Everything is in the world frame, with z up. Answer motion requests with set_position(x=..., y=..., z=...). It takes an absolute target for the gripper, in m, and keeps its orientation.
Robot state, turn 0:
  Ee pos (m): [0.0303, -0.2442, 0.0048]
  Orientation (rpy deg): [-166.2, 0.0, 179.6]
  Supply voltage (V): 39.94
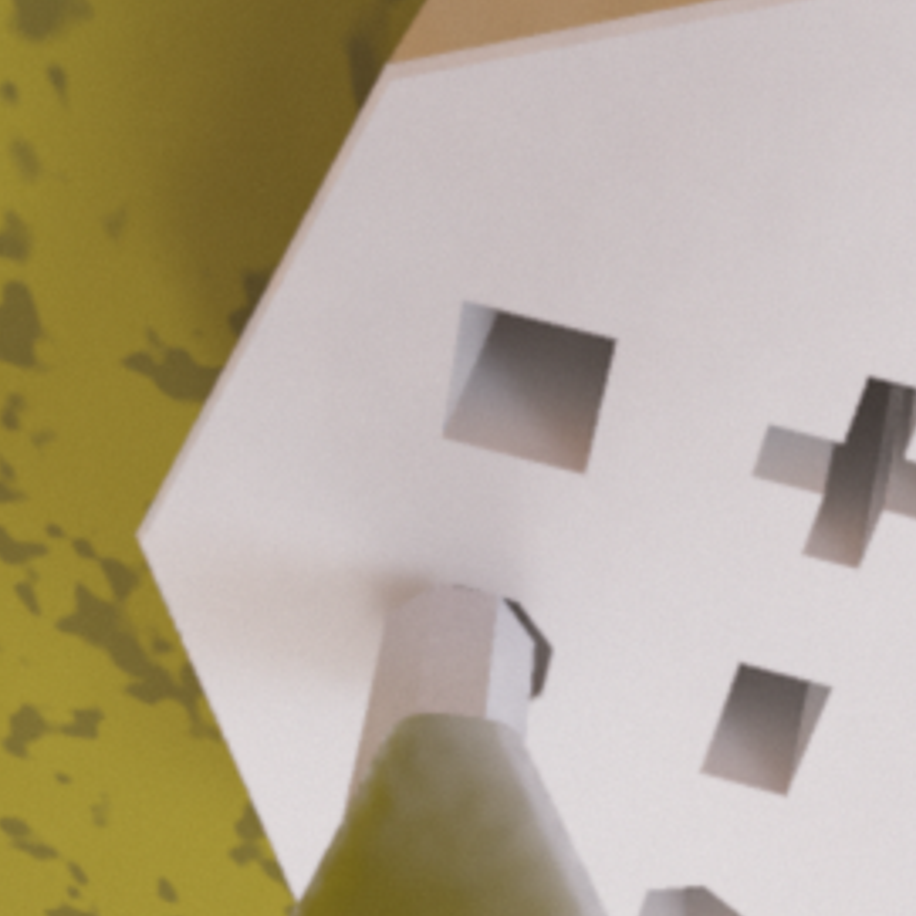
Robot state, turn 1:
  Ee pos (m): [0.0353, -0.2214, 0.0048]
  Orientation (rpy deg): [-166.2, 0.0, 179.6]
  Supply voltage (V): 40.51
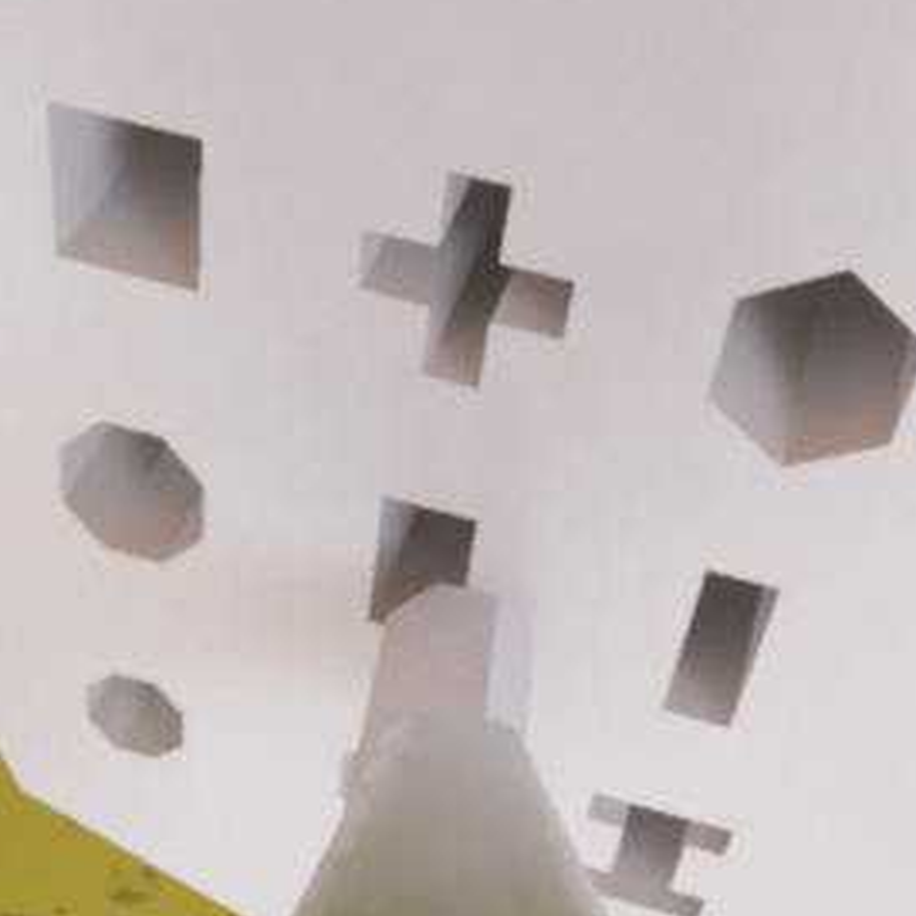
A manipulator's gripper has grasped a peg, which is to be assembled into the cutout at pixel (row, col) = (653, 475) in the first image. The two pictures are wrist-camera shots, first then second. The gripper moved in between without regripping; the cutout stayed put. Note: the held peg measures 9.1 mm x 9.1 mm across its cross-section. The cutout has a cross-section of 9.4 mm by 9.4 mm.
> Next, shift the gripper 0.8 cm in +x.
set_position(x=0.0433, y=-0.2214, z=0.0048)

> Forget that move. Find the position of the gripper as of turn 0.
[0.0303, -0.2442, 0.0048]

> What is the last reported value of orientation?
[-166.2, 0.0, 179.6]
